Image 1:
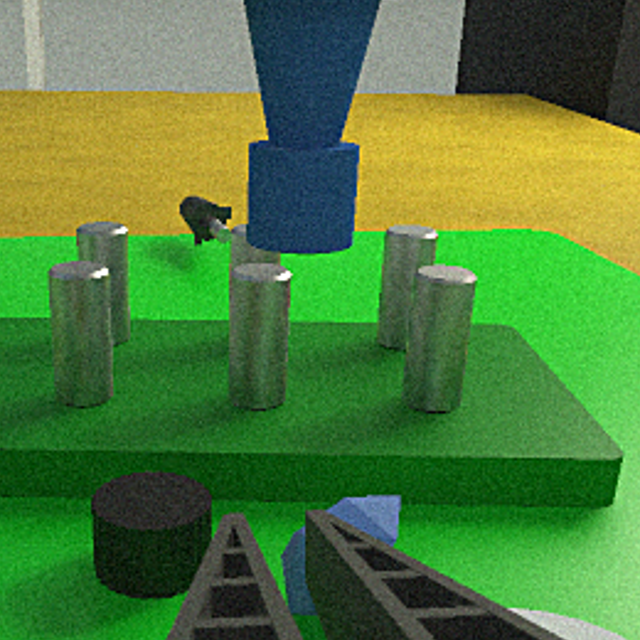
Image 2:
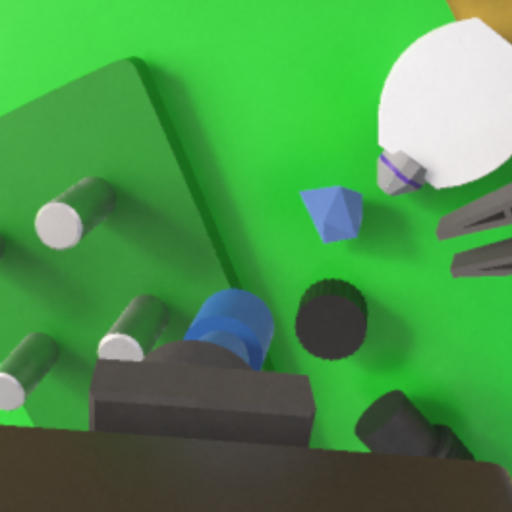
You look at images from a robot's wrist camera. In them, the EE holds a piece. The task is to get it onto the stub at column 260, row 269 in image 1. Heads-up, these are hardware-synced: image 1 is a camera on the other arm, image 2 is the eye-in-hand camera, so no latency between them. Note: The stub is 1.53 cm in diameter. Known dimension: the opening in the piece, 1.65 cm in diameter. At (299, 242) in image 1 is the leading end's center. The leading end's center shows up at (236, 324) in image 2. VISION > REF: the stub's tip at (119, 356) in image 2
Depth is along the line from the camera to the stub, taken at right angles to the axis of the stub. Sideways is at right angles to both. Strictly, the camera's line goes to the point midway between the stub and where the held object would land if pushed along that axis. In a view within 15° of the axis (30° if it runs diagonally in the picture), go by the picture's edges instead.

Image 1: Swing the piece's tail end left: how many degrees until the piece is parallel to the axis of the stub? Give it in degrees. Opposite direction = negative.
0

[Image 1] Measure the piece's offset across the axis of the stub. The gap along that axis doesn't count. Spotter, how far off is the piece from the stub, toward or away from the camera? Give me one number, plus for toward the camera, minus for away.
+45 mm

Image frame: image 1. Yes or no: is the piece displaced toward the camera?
Yes

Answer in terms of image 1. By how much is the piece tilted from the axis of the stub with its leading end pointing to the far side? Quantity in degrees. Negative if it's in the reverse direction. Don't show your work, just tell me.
-1

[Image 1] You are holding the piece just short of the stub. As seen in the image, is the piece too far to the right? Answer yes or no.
Yes

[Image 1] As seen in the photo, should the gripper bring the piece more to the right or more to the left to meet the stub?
It should bring it more to the left.
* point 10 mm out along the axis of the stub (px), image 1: (262, 229)
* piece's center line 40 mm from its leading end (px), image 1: (310, 21)
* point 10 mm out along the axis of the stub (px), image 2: (109, 371)
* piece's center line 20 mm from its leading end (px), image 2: (220, 356)
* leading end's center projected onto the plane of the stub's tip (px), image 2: (246, 300)
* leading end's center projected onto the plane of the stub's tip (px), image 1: (295, 328)

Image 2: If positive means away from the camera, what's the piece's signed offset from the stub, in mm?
-39 mm

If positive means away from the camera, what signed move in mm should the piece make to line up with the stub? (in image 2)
+39 mm
